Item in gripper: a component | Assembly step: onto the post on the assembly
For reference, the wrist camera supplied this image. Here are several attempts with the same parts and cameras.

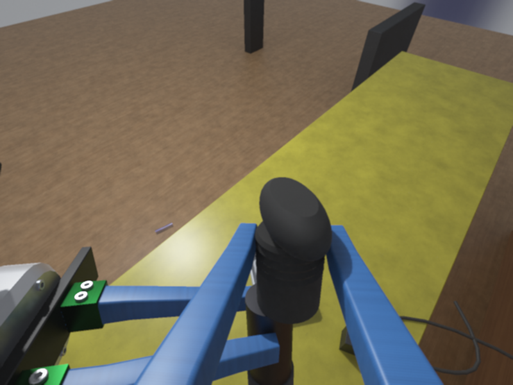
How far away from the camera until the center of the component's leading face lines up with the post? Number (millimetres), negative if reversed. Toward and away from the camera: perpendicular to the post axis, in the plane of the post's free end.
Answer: 0.8

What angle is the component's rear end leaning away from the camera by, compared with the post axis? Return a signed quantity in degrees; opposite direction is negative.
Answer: -1.6

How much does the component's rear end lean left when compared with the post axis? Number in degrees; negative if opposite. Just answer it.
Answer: -0.9
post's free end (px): [269, 297]
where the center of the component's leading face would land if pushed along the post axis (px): [287, 298]
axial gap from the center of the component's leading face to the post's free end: 0.6 mm

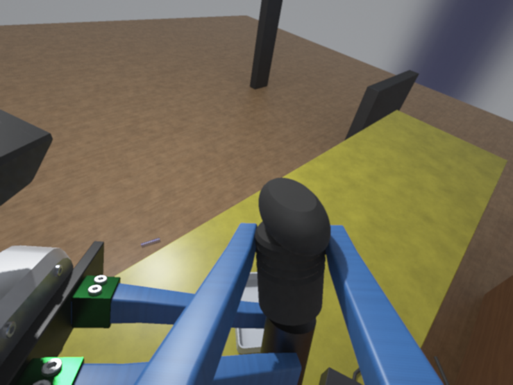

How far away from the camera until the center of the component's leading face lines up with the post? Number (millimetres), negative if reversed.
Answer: -1.0

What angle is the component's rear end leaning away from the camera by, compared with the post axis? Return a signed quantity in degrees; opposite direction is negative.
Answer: -7.2

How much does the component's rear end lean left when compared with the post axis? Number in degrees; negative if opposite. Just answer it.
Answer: 8.0
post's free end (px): [291, 314]
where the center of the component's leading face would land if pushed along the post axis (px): [287, 312]
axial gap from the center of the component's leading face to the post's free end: 7.1 mm

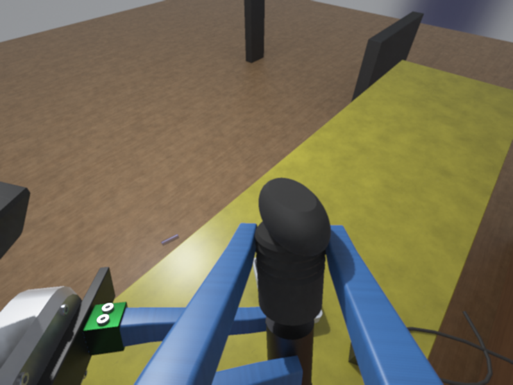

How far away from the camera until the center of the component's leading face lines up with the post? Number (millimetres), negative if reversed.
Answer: 0.0

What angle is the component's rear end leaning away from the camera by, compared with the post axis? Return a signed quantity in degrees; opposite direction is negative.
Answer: 0.0

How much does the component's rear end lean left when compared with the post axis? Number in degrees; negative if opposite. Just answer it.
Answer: 0.0
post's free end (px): [289, 319]
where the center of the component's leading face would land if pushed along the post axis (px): [289, 319]
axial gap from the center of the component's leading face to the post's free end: 12.0 mm

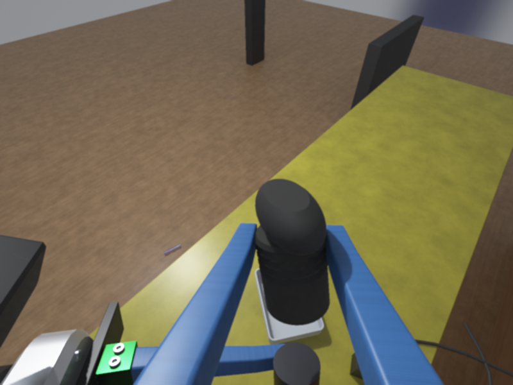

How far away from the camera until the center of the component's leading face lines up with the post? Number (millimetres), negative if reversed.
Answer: -5.1

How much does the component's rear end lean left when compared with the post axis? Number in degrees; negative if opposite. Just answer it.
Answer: 6.0
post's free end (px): [296, 362]
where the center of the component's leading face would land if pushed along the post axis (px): [296, 353]
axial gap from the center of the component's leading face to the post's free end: 35.9 mm

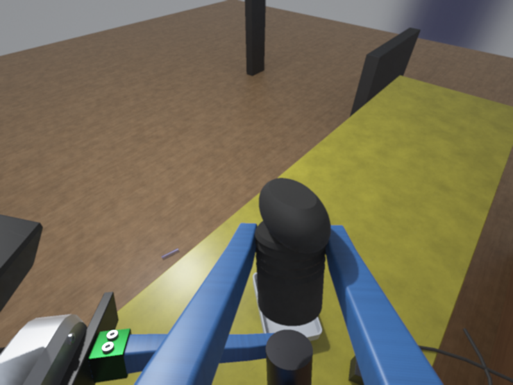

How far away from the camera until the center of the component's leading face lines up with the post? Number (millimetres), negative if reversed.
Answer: -0.1

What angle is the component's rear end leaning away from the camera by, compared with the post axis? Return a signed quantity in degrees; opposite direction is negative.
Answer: 0.0

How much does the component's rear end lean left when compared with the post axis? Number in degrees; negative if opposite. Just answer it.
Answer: -0.2
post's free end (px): [289, 348]
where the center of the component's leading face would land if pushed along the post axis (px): [289, 347]
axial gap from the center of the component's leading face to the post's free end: 29.4 mm

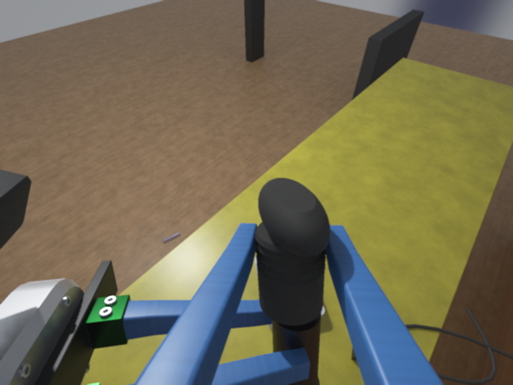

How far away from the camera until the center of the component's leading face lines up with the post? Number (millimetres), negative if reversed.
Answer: -0.3

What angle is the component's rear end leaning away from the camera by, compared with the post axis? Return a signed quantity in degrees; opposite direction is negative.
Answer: -0.1

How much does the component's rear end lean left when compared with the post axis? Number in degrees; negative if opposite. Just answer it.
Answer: 0.4
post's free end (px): [296, 310]
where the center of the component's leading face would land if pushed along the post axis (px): [290, 310]
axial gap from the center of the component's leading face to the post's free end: 6.2 mm

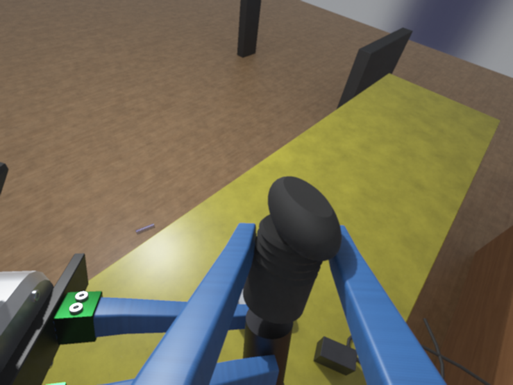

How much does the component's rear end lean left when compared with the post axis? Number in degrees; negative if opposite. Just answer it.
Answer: -8.1
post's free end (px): [269, 318]
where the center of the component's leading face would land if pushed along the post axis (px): [270, 318]
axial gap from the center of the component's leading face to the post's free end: 13.5 mm

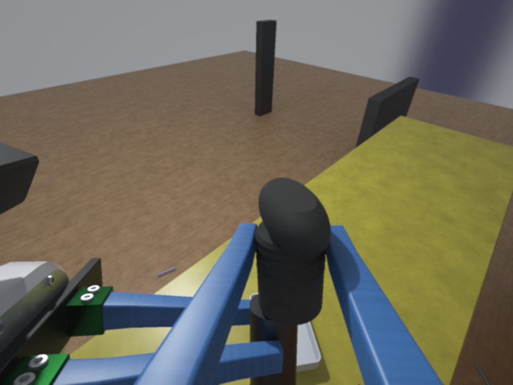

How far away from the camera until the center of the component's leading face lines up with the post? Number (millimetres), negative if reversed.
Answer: 1.3

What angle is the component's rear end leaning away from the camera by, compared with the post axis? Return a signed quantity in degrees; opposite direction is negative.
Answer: -10.3

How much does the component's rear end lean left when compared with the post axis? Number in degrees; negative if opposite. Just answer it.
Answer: 1.1
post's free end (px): [273, 304]
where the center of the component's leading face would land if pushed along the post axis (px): [289, 306]
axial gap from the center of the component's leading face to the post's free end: 3.6 mm
